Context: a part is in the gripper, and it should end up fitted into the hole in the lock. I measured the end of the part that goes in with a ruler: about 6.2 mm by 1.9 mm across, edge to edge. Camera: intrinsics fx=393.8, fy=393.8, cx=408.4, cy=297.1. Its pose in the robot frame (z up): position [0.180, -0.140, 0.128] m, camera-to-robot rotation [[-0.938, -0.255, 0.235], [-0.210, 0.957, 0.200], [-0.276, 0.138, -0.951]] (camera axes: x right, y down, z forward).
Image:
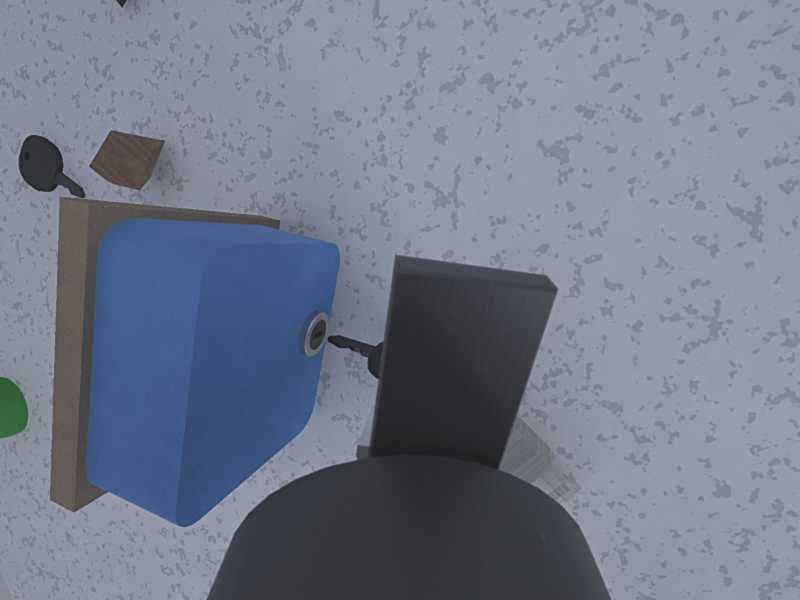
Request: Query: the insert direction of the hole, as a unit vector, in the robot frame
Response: [1.00, 0.00, 0.00]
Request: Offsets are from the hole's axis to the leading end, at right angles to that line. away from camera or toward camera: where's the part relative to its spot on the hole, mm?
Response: away from camera, 2.8 mm
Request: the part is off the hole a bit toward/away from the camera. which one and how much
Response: away, 2.8 mm
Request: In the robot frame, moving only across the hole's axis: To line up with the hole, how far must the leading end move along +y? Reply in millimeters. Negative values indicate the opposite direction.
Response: -1.2
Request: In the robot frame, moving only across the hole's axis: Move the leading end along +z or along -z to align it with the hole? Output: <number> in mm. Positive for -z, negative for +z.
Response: -2.6
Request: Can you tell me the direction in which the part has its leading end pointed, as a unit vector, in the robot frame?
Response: [1.00, 0.00, 0.00]
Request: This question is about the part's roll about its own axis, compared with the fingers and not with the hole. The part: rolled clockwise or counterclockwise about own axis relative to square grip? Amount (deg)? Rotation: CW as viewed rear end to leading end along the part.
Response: Can't tell exactly from this view: probably between 10° clockwise and 20° counterclockwise. A closer look or another angle would help.
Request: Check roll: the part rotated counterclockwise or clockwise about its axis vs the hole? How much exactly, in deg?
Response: Can't tell exactly from this view: probably between 6° clockwise and 24° counterclockwise. A closer look or another angle would help.
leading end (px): (328, 338)
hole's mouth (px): (318, 334)
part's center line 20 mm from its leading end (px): (375, 353)
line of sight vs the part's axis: 67°
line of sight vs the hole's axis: 66°
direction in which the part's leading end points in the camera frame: [-0.94, -0.25, 0.24]
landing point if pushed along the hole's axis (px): (320, 336)
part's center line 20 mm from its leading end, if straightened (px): (375, 353)
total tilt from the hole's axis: 0°
